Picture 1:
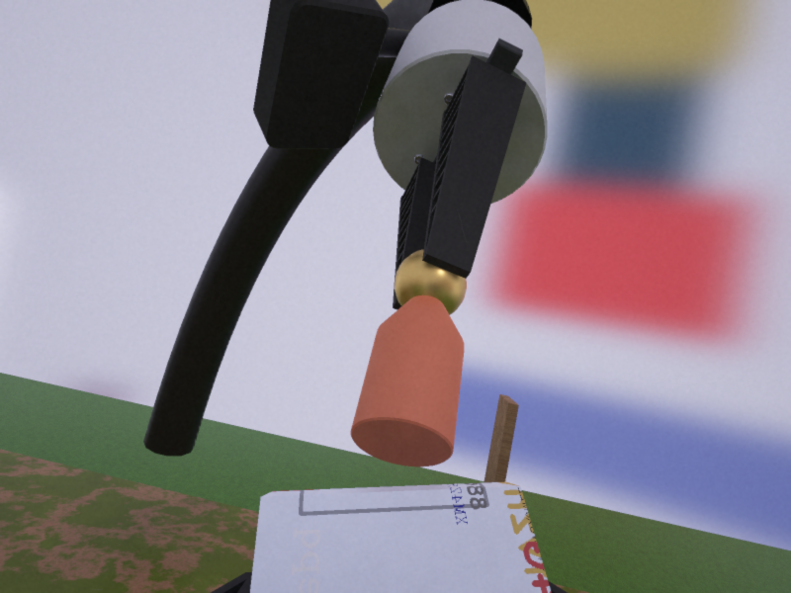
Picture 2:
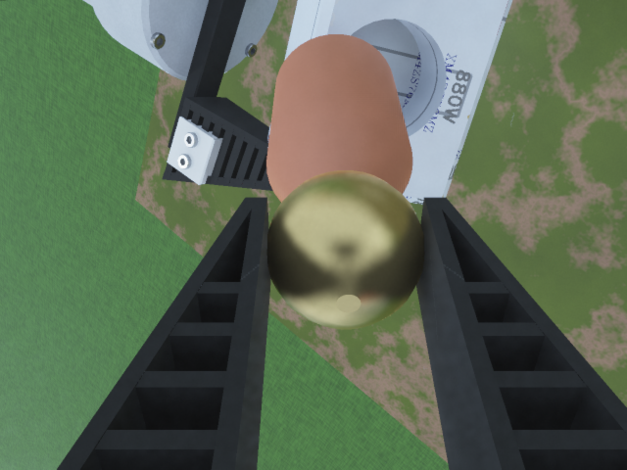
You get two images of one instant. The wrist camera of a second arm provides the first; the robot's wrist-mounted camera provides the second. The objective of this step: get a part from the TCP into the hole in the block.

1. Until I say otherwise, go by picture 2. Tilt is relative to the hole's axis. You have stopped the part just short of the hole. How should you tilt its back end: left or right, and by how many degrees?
Right, 10.3°

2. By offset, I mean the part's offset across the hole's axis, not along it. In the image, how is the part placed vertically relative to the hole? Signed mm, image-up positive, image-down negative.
+1 mm

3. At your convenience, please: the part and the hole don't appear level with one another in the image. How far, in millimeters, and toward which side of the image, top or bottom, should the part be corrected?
Toward the bottom, 1 mm

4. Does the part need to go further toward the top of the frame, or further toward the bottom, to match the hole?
Further toward the bottom

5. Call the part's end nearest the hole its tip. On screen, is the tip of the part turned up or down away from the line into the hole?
up

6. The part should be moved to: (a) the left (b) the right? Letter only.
b

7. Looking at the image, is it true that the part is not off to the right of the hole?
Yes

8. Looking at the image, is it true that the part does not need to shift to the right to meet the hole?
No
